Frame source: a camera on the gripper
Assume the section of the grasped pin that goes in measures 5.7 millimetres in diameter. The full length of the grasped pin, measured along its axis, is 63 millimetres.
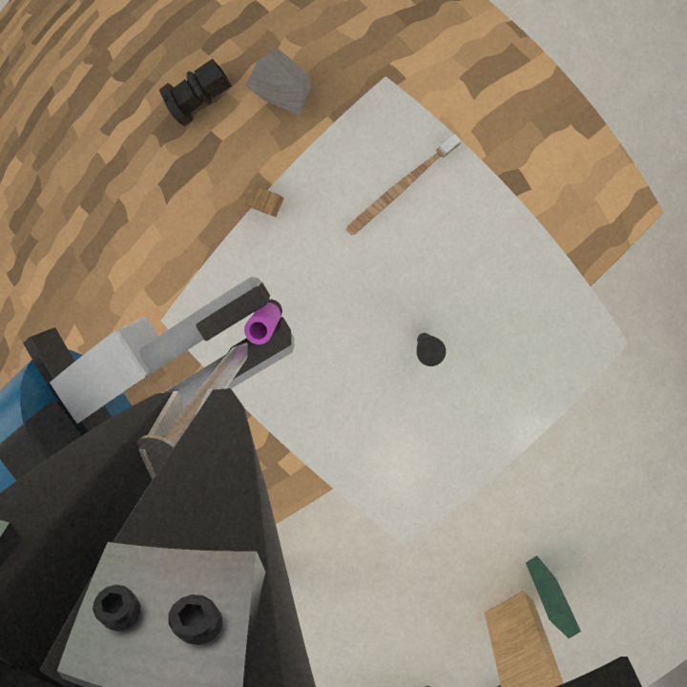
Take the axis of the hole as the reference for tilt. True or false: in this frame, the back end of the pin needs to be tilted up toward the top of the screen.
True

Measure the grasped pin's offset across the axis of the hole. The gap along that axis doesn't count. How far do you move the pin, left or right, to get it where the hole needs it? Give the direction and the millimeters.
4.0 mm right

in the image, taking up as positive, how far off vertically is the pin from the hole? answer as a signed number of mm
-4.2 mm

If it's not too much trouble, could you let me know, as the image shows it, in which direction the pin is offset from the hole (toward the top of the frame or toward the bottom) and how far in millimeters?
Toward the bottom of the frame, 4.2 mm

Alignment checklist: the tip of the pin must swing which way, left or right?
left

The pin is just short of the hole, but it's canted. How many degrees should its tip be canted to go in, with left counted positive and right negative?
+5°

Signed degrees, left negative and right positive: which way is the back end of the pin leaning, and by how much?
-5°
